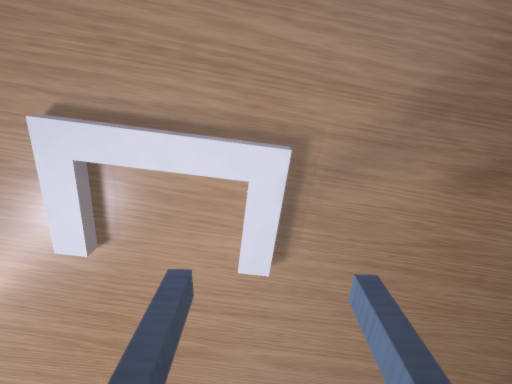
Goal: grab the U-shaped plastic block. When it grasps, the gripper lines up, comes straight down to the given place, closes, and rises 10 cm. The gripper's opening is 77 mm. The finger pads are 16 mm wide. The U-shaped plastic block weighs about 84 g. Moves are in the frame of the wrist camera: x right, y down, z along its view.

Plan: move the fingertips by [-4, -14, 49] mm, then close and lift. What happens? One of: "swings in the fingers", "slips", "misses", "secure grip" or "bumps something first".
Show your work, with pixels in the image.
Open fingertips: [206, 235] and [317, 238]
Their height above the table: 18 mm
Way in: clear.
Between the pads: nothing. They close 5 mm short of it.
Answer: misses
